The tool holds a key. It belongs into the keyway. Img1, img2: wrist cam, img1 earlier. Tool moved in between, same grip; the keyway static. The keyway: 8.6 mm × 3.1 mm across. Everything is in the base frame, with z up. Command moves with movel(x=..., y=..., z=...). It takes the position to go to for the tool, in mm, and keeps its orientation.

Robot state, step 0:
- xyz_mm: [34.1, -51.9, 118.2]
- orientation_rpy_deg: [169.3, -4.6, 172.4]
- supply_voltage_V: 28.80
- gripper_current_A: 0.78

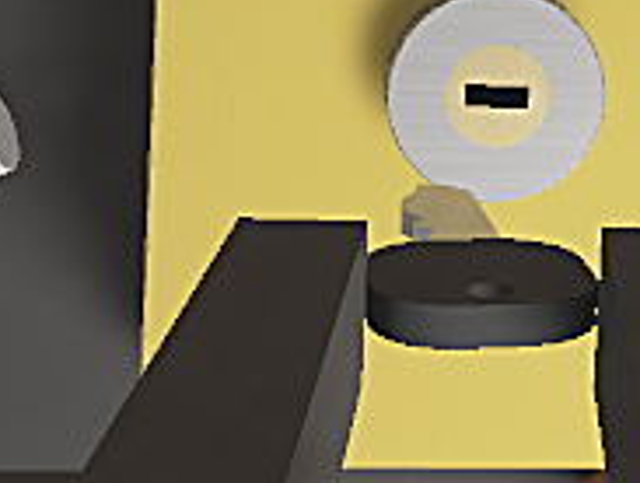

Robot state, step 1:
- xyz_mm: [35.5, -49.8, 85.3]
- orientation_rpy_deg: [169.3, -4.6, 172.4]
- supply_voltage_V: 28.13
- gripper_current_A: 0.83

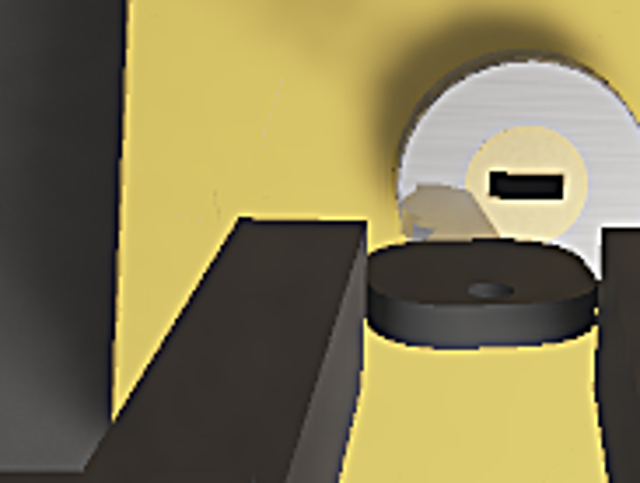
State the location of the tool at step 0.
[34.1, -51.9, 118.2]

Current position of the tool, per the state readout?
[35.5, -49.8, 85.3]
